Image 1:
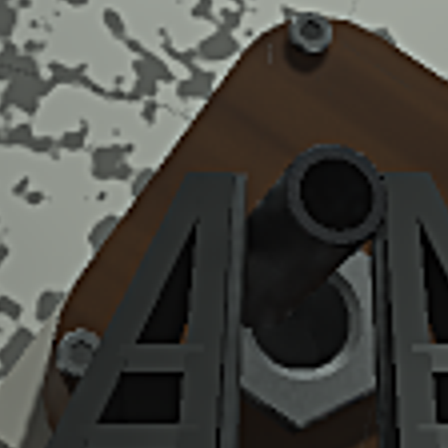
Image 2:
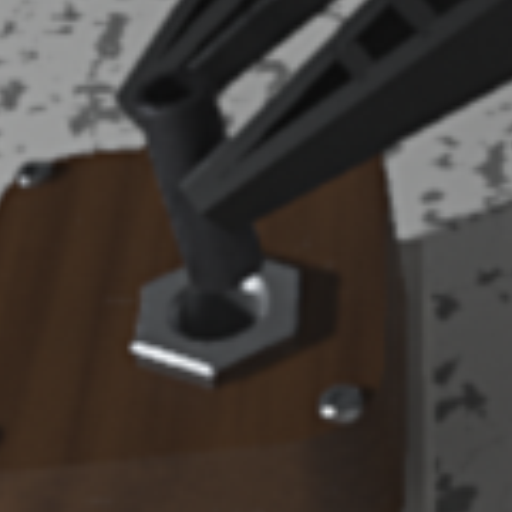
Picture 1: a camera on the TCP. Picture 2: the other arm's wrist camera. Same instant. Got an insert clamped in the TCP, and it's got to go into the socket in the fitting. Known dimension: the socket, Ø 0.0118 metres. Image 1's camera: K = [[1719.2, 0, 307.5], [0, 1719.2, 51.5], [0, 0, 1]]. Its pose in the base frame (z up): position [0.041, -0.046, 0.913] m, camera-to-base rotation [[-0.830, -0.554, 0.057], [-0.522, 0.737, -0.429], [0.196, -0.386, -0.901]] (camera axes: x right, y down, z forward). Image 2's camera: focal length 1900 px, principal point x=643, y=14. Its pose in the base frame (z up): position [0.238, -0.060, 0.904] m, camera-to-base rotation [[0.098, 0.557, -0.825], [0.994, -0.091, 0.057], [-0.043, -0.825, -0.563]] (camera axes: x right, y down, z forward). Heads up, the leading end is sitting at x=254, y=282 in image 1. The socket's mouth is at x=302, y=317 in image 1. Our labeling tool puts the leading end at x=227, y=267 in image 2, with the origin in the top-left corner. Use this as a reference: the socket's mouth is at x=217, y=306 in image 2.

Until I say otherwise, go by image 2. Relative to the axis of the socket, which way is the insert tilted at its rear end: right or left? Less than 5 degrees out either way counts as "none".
none
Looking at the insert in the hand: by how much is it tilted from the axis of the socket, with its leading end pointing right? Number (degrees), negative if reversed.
+4
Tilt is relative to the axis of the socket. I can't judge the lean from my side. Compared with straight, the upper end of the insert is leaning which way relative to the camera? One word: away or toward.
away
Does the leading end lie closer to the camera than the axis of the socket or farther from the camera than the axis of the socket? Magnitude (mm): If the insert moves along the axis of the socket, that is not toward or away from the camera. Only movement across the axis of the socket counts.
Closer, 7.4 mm
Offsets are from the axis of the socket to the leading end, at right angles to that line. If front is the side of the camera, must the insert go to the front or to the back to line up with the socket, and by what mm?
To the back, 7.4 mm.
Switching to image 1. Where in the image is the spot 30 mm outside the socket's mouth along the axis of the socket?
x=360, y=242
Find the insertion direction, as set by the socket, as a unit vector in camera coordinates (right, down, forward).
[-0.20, 0.39, 0.90]
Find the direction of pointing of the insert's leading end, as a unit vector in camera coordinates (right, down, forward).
[-0.29, 0.40, 0.87]
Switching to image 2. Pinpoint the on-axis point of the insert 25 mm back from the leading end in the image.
x=179, y=112
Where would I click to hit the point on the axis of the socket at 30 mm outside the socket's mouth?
x=179, y=136
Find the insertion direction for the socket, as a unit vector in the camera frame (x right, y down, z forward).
[0.04, 0.83, 0.56]
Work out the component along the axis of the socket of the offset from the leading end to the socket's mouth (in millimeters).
12.6 mm
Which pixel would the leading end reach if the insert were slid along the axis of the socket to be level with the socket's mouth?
x=242, y=337
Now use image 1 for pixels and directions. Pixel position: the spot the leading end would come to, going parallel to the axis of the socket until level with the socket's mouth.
x=236, y=312
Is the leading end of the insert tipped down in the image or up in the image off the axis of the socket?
Down
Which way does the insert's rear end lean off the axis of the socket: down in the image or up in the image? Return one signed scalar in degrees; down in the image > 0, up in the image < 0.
-2
